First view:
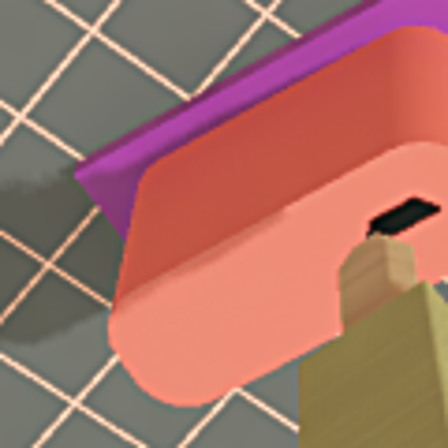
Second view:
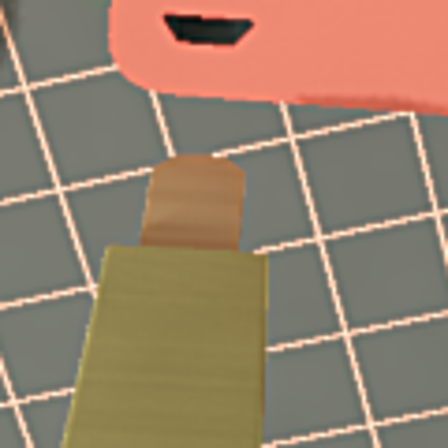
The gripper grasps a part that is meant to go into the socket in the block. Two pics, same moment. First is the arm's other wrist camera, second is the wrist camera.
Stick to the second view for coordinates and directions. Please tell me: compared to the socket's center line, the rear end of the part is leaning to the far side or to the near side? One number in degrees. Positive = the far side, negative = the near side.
1
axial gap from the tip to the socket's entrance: 14.7 mm
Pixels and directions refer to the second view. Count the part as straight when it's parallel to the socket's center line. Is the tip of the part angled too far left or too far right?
Too far right
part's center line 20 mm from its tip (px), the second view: [185, 284]
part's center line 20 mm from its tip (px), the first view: [377, 351]
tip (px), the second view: [201, 161]
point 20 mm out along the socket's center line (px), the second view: [208, 128]
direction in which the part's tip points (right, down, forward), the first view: [-0.06, -0.31, 0.95]
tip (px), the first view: [367, 245]
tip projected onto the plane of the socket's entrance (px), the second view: [200, 88]
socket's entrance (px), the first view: [398, 219]
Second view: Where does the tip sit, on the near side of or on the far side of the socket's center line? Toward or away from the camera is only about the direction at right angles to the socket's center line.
far side
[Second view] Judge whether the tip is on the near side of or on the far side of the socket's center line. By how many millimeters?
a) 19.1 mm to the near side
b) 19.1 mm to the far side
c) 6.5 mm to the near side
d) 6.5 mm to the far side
d
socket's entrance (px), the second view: [207, 30]
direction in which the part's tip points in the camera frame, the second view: [0.11, -0.44, 0.89]
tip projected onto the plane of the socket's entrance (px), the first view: [367, 172]
